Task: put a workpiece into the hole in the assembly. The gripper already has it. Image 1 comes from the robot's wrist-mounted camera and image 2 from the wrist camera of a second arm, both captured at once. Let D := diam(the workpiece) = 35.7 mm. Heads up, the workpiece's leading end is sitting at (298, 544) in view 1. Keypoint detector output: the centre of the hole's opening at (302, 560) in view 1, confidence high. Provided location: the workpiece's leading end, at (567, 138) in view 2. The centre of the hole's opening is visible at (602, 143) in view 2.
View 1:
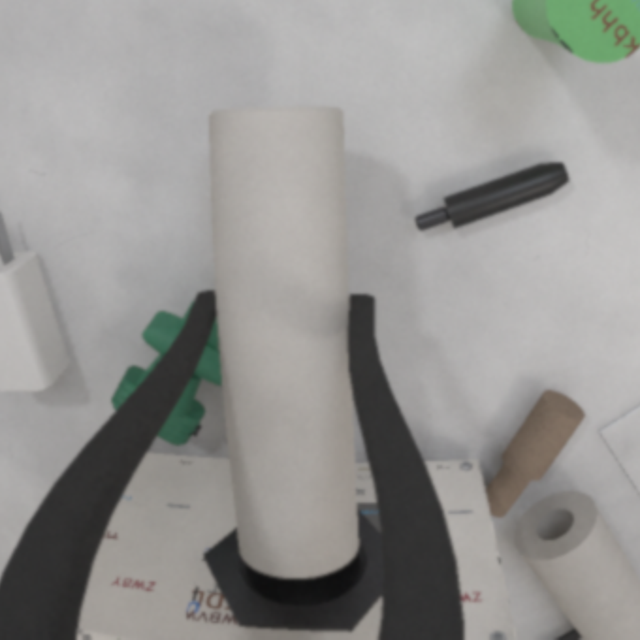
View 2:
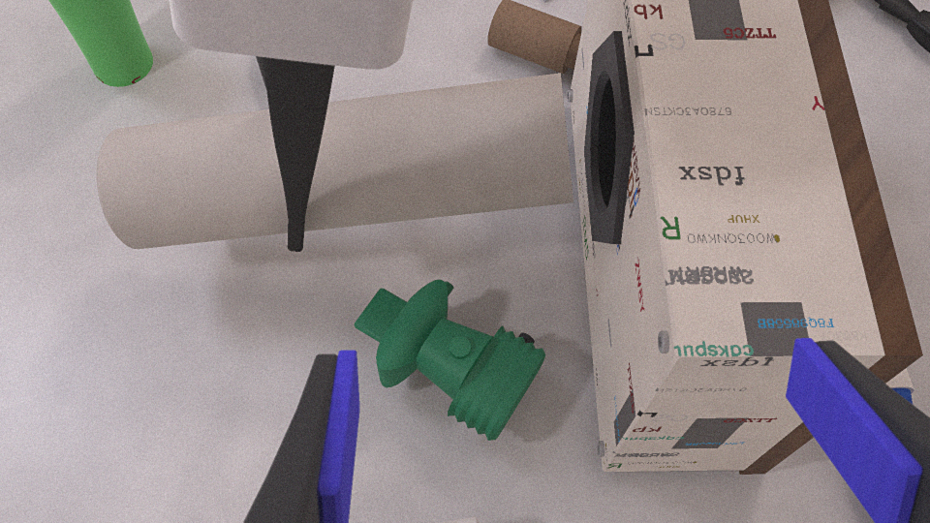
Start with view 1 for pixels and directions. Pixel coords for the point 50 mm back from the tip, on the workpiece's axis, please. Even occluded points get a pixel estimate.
(288, 397)
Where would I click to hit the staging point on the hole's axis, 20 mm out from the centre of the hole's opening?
(298, 515)
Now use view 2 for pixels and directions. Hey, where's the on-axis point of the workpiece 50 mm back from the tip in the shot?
(390, 158)
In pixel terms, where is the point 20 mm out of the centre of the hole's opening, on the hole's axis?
(530, 143)
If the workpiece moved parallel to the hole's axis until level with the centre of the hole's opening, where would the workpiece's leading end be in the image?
(603, 138)
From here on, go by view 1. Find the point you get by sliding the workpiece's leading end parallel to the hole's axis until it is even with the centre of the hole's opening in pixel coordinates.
(301, 566)
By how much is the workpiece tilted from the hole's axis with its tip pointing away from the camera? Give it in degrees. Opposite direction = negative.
-10.2
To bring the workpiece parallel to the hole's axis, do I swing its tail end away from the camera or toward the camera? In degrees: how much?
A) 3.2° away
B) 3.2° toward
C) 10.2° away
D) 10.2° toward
D
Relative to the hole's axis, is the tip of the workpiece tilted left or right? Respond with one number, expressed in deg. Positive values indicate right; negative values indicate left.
-0.9
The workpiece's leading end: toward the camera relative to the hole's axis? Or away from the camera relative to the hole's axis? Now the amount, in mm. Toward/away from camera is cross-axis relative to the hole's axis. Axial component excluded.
Toward, 2.6 mm
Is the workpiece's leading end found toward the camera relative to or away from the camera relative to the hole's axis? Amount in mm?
Toward, 2.6 mm
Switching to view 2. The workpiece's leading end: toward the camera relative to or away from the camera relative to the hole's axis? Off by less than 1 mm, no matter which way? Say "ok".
Toward
